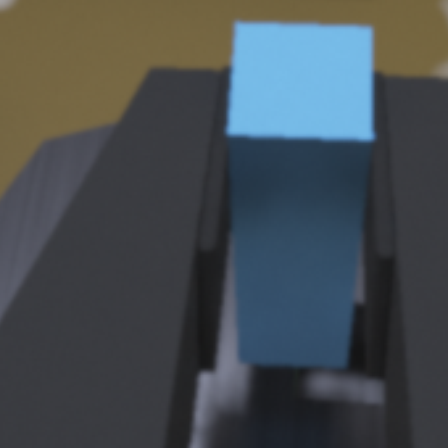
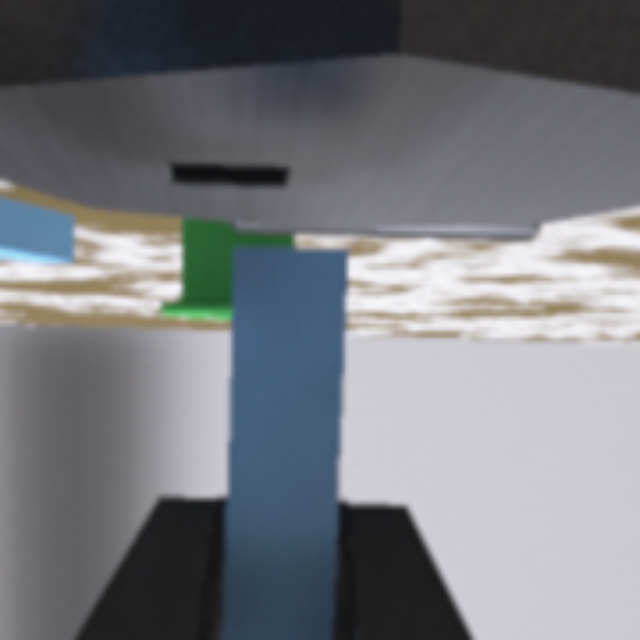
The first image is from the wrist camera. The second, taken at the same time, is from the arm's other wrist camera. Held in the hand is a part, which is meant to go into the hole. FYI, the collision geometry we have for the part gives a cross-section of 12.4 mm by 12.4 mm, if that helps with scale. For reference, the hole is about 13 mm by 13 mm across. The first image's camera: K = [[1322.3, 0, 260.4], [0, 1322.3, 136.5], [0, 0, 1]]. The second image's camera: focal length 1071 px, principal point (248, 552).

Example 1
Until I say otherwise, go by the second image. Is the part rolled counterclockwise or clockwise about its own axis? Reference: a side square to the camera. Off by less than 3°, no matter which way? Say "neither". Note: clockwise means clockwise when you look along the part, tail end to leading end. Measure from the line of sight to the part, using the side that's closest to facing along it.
neither
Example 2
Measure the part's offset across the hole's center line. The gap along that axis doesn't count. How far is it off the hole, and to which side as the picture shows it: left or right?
7.3 mm to the right
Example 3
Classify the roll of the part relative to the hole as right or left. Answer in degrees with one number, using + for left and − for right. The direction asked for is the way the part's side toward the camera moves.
2
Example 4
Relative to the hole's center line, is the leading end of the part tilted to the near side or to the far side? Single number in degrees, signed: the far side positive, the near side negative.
1
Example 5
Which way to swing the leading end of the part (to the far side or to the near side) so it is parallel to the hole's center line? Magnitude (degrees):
1° to the near side
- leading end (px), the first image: (293, 317)
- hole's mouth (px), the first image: (352, 351)
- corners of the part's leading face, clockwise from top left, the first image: (243, 268), (347, 272), (346, 367), (238, 363)
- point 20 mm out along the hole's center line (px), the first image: (362, 270)
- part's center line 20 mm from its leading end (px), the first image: (296, 230)
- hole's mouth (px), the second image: (228, 176)
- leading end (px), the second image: (291, 255)
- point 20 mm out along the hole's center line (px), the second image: (223, 358)
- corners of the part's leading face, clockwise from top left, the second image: (233, 246), (349, 249), (343, 263), (238, 260)
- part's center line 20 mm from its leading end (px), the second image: (284, 433)
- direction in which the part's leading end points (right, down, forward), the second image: [0.03, -0.99, -0.15]
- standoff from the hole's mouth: 8.3 mm
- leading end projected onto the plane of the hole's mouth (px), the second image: (294, 178)
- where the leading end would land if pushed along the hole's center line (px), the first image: (292, 348)
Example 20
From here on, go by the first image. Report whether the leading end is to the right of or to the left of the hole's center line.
left
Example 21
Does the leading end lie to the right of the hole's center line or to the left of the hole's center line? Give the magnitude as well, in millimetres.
7.3 mm left
